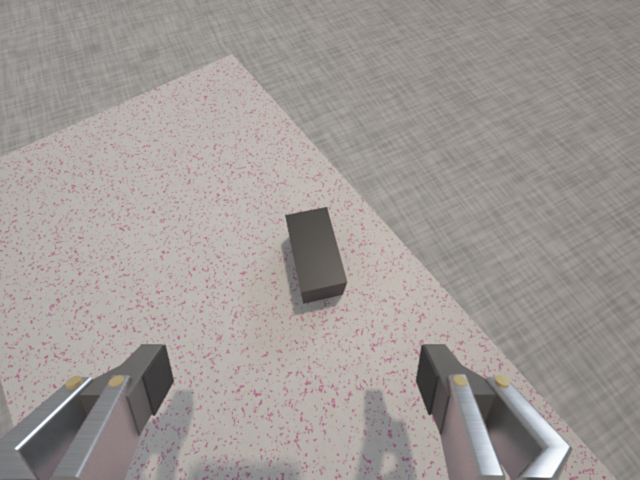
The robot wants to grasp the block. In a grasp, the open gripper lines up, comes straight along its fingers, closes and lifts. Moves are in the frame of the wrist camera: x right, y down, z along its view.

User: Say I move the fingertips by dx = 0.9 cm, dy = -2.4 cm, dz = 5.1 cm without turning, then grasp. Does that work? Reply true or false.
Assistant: false

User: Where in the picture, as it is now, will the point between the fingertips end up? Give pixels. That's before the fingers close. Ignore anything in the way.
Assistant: (316, 289)

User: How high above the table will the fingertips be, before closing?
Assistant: 4.1 cm

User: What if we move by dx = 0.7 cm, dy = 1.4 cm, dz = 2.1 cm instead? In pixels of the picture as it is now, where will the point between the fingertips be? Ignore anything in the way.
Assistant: (311, 373)

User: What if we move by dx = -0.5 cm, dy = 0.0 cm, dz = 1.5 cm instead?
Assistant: (287, 350)
